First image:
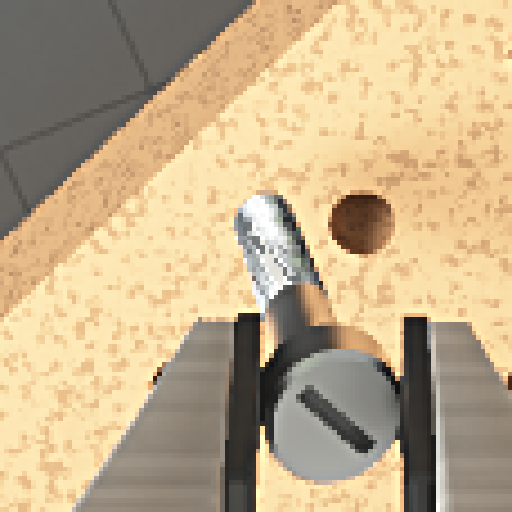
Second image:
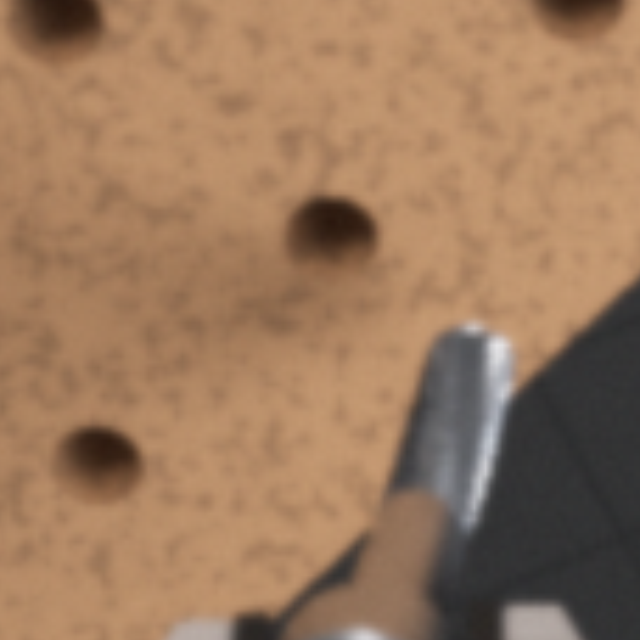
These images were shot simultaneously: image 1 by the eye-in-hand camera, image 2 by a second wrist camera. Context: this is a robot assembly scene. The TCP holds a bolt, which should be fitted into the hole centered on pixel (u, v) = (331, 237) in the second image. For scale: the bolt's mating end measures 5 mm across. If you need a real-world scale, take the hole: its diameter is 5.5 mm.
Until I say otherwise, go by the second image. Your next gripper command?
Tilt the bolt's tail end 11 degrees right, pivoting on its leading end. Shift the bolt 7.9 mm left and 3.3 mm toward the camera. Then slide it straight in.
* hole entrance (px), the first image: [362, 223]
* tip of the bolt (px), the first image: [264, 220]
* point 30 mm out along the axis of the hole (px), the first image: [364, 426]
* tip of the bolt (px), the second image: [472, 360]
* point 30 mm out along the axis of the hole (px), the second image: [319, 576]
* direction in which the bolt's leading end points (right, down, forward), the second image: [0.18, -0.33, 0.93]
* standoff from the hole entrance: 7.2 mm
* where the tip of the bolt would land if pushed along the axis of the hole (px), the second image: [469, 287]
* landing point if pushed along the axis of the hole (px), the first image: [267, 179]
